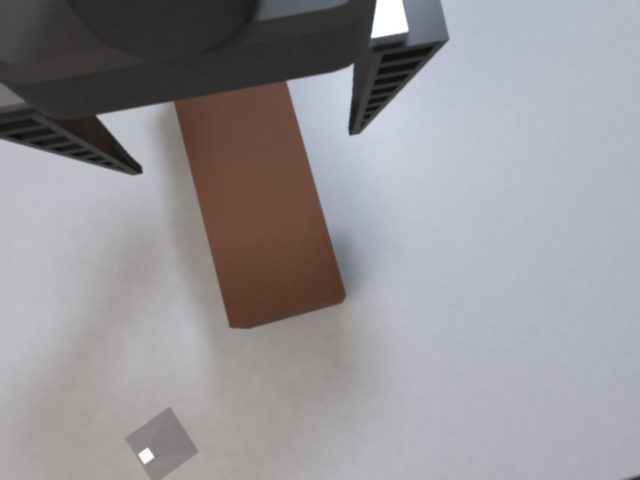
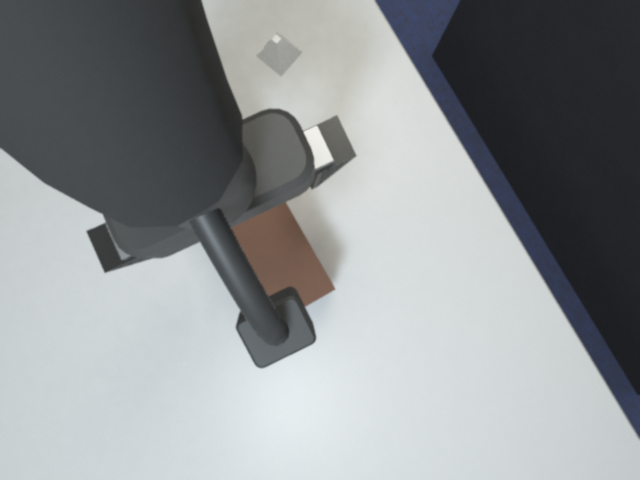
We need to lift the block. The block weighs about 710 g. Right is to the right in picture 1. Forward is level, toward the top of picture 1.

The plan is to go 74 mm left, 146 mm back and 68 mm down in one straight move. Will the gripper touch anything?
Yes.
